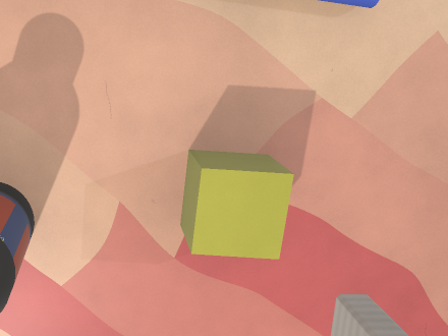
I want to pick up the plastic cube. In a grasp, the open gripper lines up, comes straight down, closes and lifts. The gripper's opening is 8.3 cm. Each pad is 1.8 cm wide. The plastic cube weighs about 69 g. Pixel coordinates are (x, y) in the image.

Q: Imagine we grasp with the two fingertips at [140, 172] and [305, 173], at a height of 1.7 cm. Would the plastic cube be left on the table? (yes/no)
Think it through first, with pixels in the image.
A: Way in: clear.
The fingers overlap it by 2.5 cm from their tips.
Width at the pads: 4.2 cm
Once gripped, the pads press on it head-on.
Weight: about 69 g
Center of mass: [231, 201], 1.7 cm horizontally from the middle of where it's gripped
The pads can hold that.
Answer: no
